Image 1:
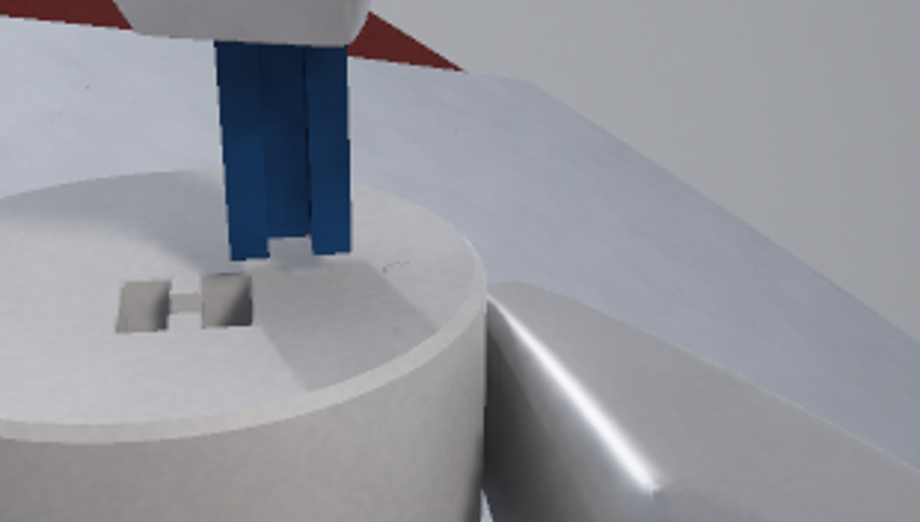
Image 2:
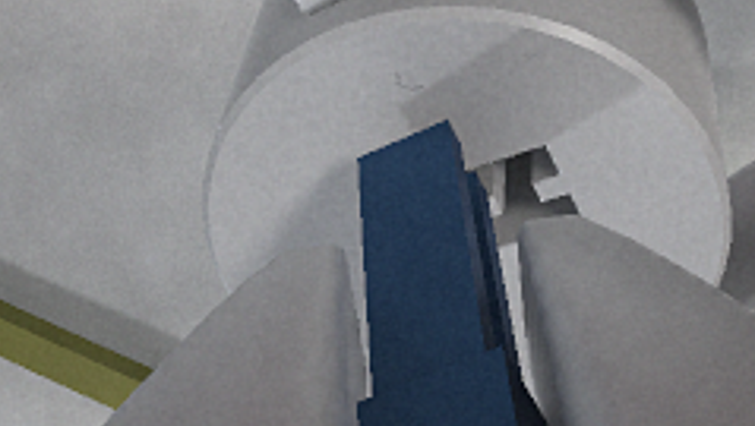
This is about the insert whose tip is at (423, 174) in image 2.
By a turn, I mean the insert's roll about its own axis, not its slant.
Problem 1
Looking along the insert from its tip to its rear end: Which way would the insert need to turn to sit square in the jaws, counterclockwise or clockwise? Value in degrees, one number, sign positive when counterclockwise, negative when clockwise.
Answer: 19
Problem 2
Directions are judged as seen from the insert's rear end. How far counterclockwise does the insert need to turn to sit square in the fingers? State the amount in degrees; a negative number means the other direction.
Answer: -19
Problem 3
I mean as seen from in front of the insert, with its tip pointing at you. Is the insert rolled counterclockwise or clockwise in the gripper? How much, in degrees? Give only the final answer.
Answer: 19° clockwise
